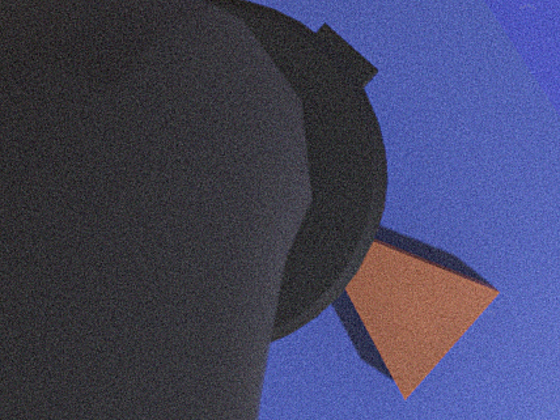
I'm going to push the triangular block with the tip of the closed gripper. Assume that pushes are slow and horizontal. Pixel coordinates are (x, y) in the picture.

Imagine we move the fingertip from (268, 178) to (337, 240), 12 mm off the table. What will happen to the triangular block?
It slides along with almost no turn.
